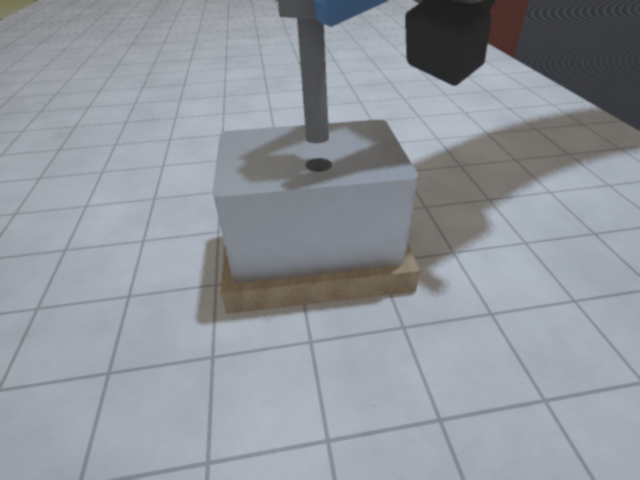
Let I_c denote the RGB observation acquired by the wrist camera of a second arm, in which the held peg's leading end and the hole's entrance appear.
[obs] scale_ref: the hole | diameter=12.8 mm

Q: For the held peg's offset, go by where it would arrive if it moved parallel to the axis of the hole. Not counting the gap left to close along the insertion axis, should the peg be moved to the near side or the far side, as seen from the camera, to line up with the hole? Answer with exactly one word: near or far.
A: near
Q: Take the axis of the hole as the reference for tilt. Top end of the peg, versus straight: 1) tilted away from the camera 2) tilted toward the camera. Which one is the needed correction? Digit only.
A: 2
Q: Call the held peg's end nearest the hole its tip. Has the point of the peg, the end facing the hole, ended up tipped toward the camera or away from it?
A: Toward the camera
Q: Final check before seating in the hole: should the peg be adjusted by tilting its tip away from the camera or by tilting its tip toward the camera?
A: It should be adjusted by tilting its tip 7° away from the camera.
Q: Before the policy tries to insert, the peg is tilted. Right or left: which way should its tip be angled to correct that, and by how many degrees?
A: Left, 2 degrees
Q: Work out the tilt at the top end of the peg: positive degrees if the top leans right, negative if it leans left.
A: -2°
